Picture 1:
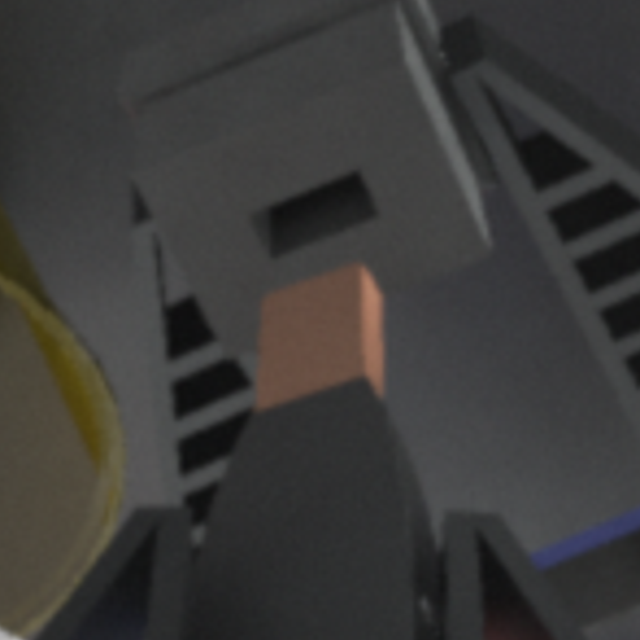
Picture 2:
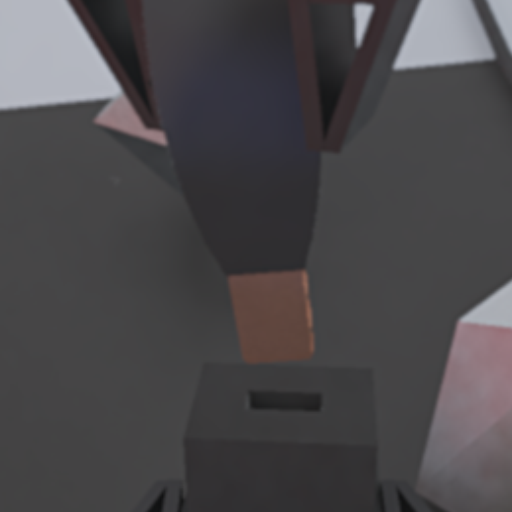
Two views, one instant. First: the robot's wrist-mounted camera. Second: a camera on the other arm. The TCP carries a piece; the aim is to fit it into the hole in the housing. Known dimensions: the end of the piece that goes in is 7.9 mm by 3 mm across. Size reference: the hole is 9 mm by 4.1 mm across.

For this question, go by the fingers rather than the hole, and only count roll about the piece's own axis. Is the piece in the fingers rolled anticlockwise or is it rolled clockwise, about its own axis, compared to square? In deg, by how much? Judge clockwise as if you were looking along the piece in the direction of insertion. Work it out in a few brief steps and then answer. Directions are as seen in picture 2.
Across its tip, its midline runs from [248, 355] to [309, 351]
Square in the fingers, that would run from [252, 347] to [306, 360]
So it's rolled about 25° anticlockwise
Final answer: anticlockwise, 25 degrees

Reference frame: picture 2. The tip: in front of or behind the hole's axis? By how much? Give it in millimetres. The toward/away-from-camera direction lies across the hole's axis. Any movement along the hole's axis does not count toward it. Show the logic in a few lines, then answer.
Picture 2: tip at [279, 353], hole at [284, 400]
Picture 1: tip at [321, 291], hole at [313, 215]
Let g be the gap along the axis, d the offset away from picture 2's camera, and s the offset to the right in picture 2
s ≈ -0.7 mm
In picture 2 it looks 5.3 mm out along the axis: 0.84 g + 0.54 d = 5.3
In picture 1 it looks 5.4 mm out along the axis: 0.43 g - 0.82 d - 0.38 s = 5.4
Solving: g = 7.7 mm, d = -2.2 mm
Final answer: in front, 2.2 mm

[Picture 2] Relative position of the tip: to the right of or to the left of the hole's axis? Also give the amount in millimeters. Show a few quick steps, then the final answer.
Tip at [279, 353], hole at [284, 400]
Gap along the axis ≈ 7.7 mm
Pushed straight in, it lands at [278, 410]
Its miss has a component of 5.5 px to the left
Scale that way ≈ 8.39 px/mm
Offset = 5.5 / 8.39 = 0.7 mm
Final answer: left, 0.7 mm

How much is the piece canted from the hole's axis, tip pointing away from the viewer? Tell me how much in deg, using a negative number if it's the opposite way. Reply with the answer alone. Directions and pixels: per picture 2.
10

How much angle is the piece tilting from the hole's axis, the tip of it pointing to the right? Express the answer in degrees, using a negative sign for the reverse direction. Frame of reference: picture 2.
7

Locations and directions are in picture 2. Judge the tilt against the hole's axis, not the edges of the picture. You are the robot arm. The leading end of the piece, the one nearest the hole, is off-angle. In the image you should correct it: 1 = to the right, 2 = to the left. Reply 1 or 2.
2
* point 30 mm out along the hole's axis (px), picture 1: [322, 430]
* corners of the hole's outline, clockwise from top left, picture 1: [247, 215], [358, 169], [380, 216], [270, 260]
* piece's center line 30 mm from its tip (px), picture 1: [315, 618]
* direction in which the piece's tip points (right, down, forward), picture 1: [0.01, -0.61, 0.80]
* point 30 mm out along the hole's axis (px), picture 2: [287, 157]
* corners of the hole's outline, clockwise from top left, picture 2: [248, 390], [322, 393], [321, 411], [245, 408]
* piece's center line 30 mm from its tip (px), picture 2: [241, 105]
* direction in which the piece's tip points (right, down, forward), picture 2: [0.11, 0.78, 0.61]
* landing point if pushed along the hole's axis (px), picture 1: [319, 243]
